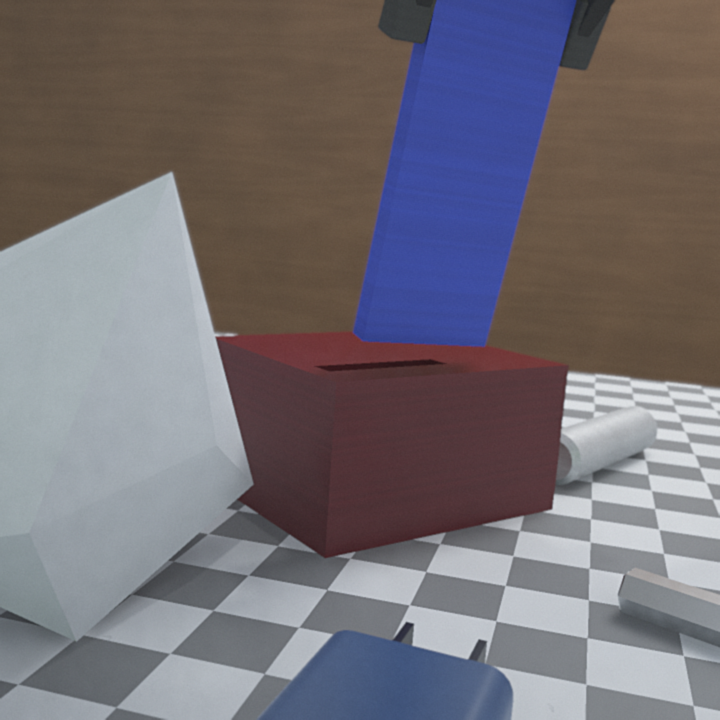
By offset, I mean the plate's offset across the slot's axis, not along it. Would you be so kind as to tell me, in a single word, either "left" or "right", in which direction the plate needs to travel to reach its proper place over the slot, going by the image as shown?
left

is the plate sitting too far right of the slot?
yes

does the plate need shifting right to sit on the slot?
no

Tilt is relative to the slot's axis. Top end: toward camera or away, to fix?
away

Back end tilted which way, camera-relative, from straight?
Toward the camera.

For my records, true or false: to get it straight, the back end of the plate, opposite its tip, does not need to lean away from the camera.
False

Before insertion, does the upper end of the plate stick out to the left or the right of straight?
right
